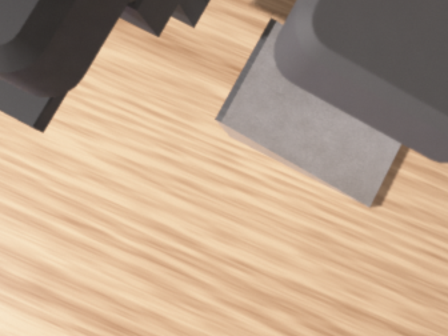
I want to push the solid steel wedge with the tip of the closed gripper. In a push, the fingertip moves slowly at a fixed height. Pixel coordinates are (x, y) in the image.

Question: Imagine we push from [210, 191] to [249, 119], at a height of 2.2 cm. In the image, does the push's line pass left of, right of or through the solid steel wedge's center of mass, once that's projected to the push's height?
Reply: Left of it

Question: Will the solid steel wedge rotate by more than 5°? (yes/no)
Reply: yes
